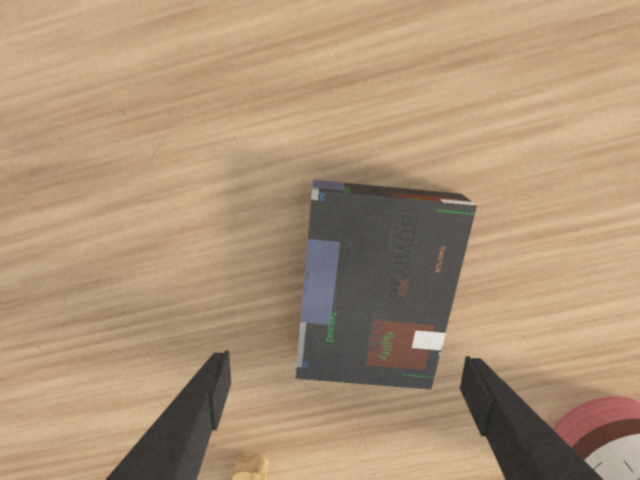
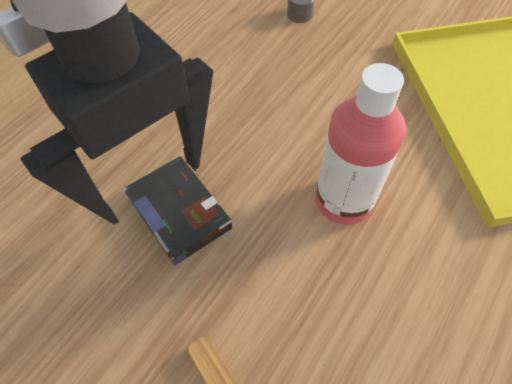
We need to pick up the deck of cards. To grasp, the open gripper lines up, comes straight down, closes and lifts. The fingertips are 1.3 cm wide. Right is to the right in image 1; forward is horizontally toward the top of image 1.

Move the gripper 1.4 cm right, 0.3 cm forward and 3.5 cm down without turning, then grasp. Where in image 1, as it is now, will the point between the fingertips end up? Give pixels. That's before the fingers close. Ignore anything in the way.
(377, 306)

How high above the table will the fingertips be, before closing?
2.5 cm

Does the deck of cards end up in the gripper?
No

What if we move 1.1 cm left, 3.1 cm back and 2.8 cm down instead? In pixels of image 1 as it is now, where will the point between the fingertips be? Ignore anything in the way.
(314, 383)

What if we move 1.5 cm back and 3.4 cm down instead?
(341, 344)

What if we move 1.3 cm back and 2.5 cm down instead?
(342, 354)

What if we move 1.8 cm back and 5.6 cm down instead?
(338, 321)
